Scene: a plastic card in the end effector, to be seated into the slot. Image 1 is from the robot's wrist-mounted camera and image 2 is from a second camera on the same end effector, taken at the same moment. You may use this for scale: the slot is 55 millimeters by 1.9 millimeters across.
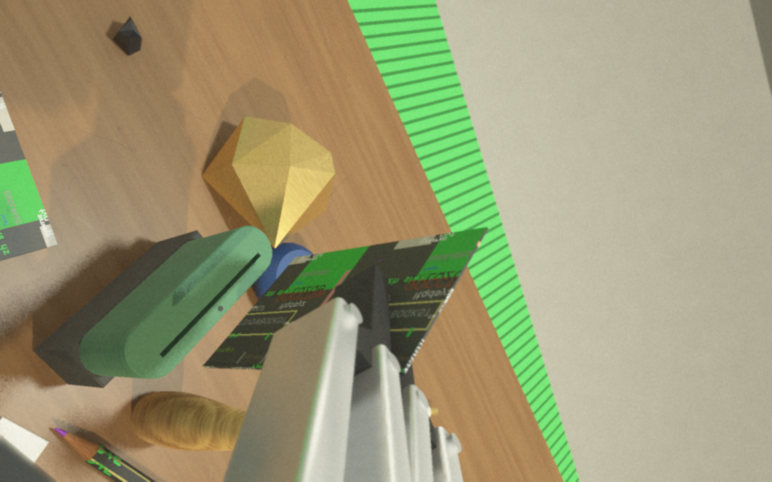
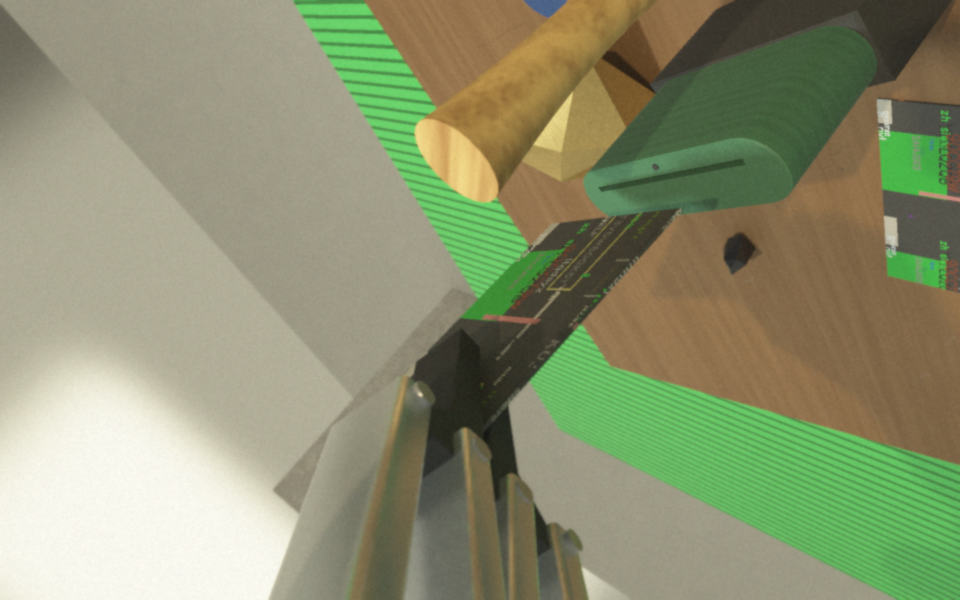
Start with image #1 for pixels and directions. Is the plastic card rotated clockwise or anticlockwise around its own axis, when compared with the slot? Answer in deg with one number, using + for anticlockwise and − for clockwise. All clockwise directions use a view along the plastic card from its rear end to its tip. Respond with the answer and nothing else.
+0.7
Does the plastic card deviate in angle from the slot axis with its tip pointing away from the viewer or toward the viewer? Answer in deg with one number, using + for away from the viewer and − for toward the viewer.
-3.2
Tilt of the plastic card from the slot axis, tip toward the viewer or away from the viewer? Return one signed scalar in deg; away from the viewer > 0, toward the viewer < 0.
-3.2
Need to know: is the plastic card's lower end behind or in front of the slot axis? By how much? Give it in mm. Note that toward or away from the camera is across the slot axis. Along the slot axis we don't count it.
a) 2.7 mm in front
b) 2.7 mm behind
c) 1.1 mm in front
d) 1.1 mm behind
b
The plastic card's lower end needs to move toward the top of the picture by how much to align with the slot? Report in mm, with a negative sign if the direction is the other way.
+4.0
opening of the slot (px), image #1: [214, 301]
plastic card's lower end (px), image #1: [252, 308]
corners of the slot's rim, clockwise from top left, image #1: [257, 252], [260, 256], [164, 356], [160, 353]
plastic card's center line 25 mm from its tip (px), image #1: [298, 304]
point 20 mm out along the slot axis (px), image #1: [242, 297]
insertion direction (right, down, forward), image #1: [-0.70, 0.13, 0.71]
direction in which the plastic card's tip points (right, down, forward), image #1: [-0.74, 0.12, 0.67]
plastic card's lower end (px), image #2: [609, 217]
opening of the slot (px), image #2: [663, 177]
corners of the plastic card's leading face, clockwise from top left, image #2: [554, 223], [676, 207], [678, 210], [556, 225]
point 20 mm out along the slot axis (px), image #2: [621, 228]
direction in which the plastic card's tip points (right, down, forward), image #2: [0.66, -0.68, 0.32]
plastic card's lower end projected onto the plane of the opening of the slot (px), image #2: [654, 163]
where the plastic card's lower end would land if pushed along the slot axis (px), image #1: [221, 311]
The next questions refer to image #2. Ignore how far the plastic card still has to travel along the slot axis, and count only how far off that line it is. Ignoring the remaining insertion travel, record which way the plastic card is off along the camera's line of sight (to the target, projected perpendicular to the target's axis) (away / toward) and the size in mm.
Toward, 2.4 mm
